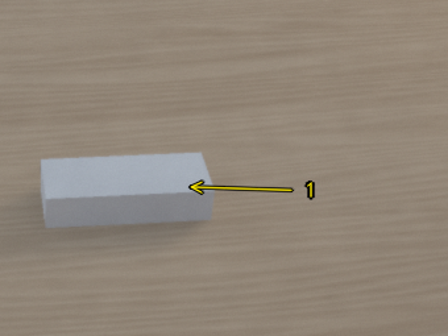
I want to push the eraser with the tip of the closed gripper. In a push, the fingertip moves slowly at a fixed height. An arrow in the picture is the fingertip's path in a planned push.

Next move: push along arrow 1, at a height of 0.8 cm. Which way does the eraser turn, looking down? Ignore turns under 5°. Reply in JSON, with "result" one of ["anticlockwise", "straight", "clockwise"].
{"result": "straight"}
